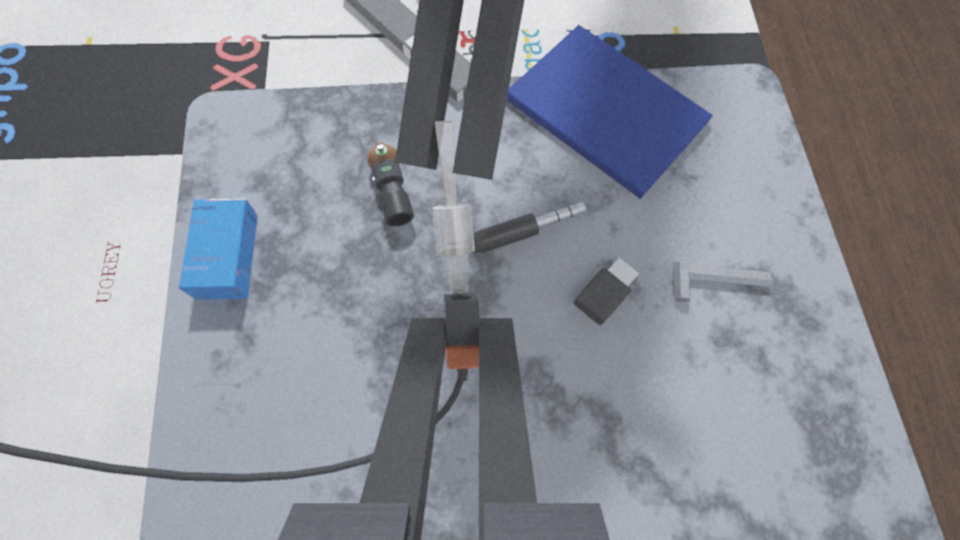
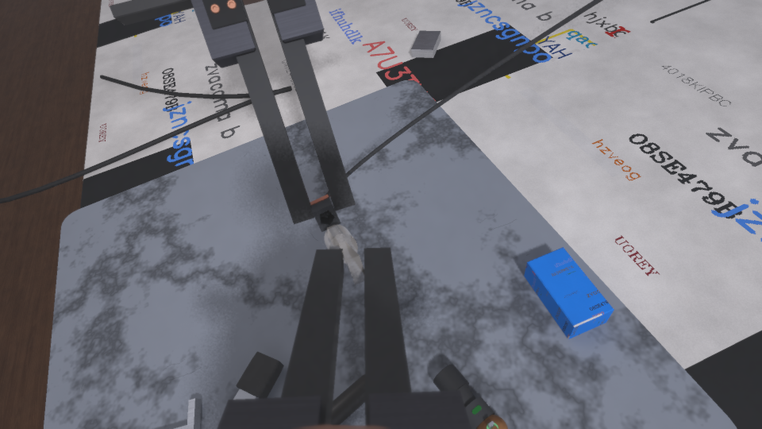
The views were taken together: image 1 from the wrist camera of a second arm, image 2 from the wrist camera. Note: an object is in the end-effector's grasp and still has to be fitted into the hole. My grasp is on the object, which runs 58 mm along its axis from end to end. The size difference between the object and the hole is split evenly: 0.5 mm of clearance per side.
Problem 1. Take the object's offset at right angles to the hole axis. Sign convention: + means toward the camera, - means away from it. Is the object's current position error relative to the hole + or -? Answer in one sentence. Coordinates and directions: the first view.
The error is -.

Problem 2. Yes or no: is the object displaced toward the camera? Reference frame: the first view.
No

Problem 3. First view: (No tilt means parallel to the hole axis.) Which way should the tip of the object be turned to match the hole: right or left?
Left
